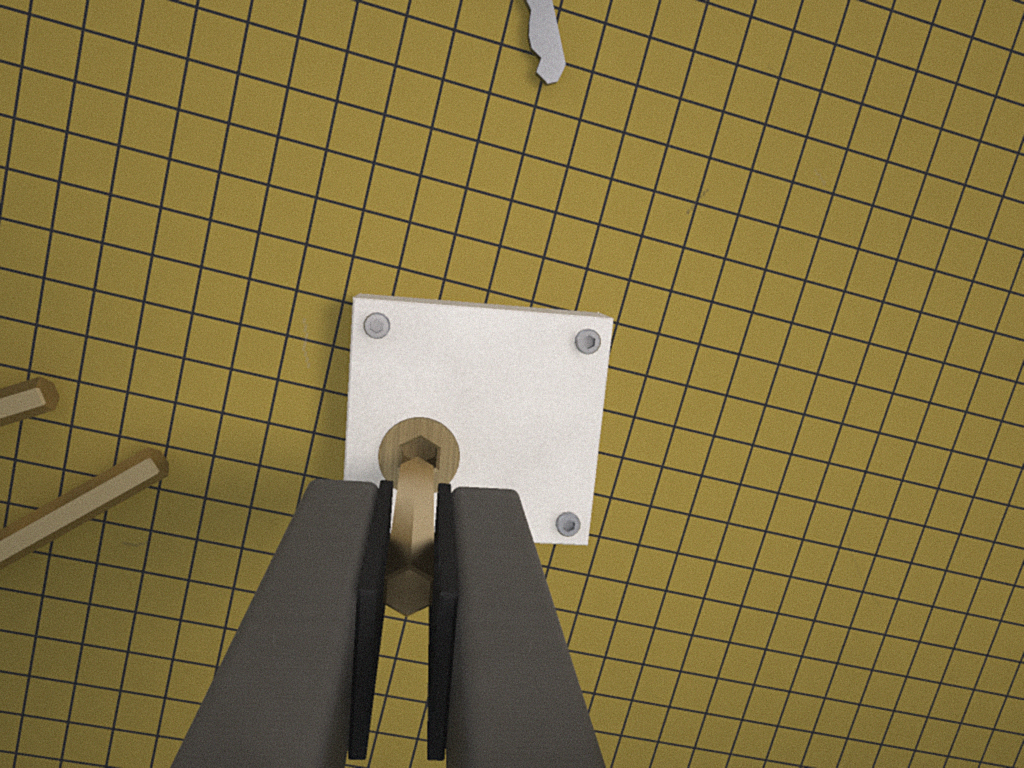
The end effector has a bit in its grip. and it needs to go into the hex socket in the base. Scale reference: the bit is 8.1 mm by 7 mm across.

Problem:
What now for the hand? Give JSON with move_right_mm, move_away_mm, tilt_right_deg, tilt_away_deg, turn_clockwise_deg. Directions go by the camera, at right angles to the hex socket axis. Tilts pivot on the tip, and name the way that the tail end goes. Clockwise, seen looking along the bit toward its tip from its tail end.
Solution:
{"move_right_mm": 0.3, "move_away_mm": -1.8, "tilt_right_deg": 0, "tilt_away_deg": 0, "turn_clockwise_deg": 0}
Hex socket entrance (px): (419, 458)
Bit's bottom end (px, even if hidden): (416, 473)
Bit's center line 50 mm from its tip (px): (409, 580)
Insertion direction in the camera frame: [-0.10, -0.18, 0.98]
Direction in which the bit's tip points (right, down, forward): [-0.10, -0.18, 0.98]
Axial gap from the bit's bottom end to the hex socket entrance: 5.8 mm
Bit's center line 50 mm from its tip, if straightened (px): (409, 580)
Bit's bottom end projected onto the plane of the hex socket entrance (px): (417, 465)
